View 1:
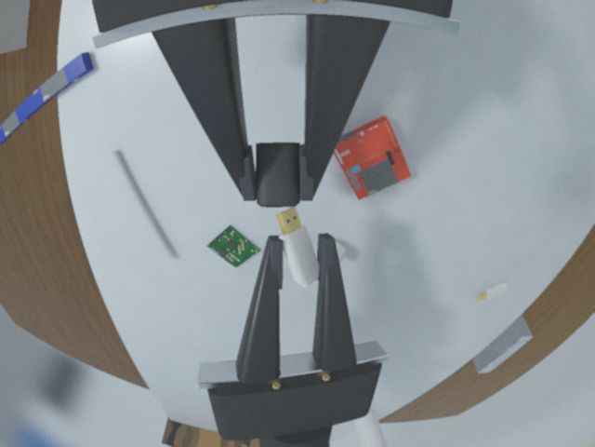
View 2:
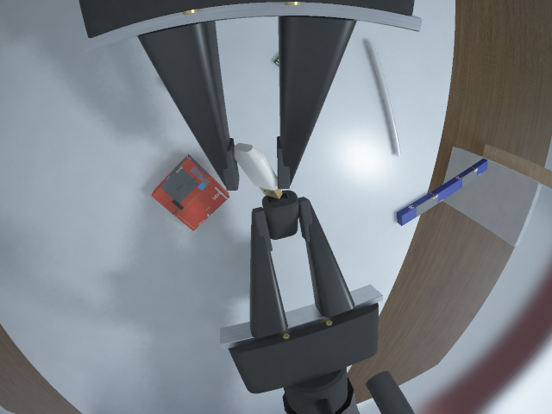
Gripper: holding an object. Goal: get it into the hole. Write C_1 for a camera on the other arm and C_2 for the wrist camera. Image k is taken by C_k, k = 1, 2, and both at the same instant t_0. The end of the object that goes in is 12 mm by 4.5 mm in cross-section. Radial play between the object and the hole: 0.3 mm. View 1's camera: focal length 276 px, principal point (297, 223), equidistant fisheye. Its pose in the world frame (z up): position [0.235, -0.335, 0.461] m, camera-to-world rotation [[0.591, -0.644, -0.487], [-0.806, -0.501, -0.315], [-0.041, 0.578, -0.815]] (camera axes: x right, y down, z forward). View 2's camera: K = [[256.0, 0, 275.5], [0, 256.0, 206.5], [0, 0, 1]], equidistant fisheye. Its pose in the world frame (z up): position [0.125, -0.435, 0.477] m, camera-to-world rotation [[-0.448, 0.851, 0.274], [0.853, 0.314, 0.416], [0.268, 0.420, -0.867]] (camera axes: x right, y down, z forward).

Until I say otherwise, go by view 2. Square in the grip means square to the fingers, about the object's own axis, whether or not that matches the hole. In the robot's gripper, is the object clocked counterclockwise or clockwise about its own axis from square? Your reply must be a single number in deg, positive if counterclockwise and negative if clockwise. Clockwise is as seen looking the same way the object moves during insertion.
-31
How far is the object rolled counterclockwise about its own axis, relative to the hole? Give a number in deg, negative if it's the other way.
-47
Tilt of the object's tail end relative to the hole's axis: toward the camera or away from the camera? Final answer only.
toward
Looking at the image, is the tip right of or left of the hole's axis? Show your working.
Tip at (273, 193), hole at (277, 197)
Gap along the axis ≈ 3.0 mm
Pushed straight in, it lands at (273, 197)
Its miss has a component of 4.1 px left
Scale that way ≈ 1.58 px/mm
Offset = 4.1 / 1.58 = 2.6 mm
Answer: left
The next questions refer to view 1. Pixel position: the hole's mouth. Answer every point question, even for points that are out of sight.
(280, 205)
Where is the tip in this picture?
(285, 210)
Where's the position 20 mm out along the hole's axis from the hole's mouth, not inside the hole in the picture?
(281, 240)
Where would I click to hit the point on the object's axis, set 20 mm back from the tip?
(297, 244)
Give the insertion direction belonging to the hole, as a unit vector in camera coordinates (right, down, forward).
[0.00, -0.97, -0.22]
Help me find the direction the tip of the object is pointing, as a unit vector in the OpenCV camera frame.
[-0.32, -0.94, -0.15]
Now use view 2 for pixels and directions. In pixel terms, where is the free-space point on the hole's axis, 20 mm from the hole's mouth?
(276, 174)
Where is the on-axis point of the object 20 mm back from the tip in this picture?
(261, 175)
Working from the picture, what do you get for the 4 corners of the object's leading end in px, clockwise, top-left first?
(267, 188), (282, 193), (279, 199), (263, 194)
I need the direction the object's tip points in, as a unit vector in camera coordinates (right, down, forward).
[0.33, 0.49, 0.81]
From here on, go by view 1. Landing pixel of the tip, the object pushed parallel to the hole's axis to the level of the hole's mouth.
(285, 204)
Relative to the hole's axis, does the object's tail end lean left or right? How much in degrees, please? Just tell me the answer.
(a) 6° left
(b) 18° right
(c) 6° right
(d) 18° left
b
